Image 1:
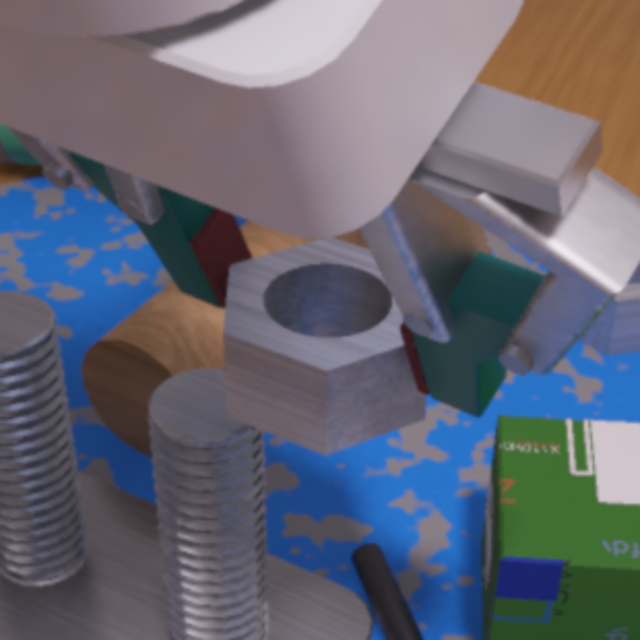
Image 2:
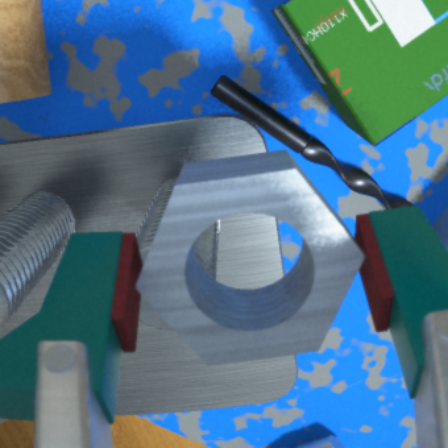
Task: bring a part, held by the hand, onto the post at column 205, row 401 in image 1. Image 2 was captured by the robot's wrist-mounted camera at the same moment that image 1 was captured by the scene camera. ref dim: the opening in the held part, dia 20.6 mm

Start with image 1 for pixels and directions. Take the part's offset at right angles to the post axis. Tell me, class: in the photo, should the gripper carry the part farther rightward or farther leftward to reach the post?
It should carry it farther leftward.

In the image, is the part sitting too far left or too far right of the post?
Right

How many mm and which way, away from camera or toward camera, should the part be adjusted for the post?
1 mm away from the camera.

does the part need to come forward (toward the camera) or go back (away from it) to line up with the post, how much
back, 1 mm
